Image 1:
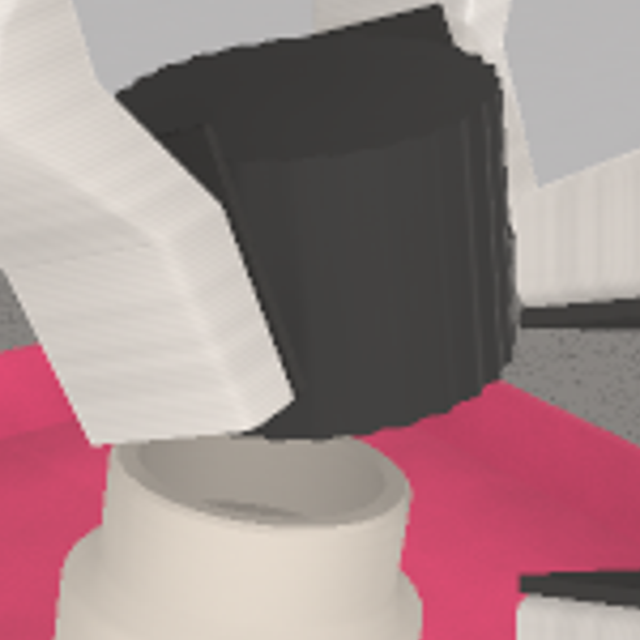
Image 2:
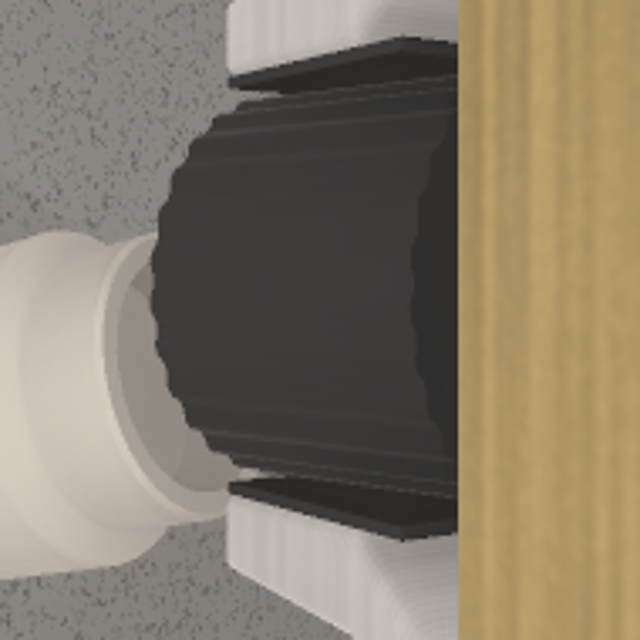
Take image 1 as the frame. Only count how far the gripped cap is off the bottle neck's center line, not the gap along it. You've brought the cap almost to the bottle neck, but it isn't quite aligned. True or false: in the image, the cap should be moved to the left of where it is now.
True
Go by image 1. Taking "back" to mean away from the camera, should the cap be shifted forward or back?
forward
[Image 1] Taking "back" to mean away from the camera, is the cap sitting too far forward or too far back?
too far back
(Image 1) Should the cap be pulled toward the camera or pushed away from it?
pulled
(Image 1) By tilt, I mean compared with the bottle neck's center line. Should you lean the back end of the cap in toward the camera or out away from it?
away
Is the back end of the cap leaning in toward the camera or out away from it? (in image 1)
toward
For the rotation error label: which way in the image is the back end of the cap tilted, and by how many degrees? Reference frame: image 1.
Left, 14°
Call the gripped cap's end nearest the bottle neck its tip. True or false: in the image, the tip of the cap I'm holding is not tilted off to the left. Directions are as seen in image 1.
True
